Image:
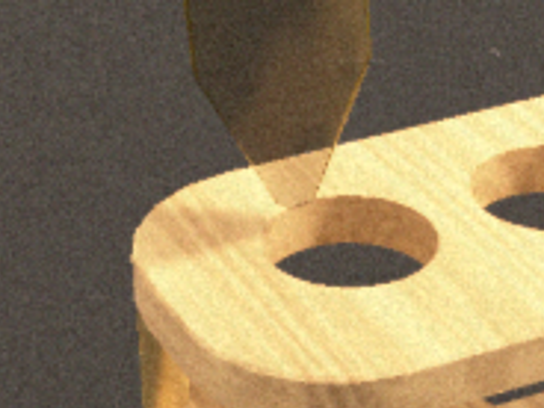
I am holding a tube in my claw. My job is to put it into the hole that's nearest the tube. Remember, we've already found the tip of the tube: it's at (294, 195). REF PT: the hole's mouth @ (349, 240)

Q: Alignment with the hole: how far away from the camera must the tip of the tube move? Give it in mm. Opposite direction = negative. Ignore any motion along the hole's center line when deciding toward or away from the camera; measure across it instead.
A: -3.5
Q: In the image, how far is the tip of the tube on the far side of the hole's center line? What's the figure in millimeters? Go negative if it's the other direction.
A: 3.5
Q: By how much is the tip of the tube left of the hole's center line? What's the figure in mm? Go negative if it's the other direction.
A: 5.4
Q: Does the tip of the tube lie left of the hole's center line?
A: yes
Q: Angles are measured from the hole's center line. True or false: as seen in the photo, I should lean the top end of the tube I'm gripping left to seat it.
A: False
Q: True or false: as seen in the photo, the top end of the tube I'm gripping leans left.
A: True
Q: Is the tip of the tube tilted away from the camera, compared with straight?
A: Yes
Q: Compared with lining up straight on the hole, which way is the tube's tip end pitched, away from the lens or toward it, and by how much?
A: Away from the lens, 5°
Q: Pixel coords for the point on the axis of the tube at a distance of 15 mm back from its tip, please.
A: (281, 57)
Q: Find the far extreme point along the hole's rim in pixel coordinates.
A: (349, 195)
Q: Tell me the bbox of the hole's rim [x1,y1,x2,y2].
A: [260, 195, 439, 287]
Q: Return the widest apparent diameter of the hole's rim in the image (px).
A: 179 px
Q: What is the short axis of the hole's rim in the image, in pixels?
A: 92 px
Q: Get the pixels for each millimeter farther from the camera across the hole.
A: 5.3
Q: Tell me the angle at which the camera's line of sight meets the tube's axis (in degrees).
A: 56 deg
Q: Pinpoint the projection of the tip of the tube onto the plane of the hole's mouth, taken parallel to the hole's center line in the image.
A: (294, 221)
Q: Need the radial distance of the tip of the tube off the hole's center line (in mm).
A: 6.4 mm
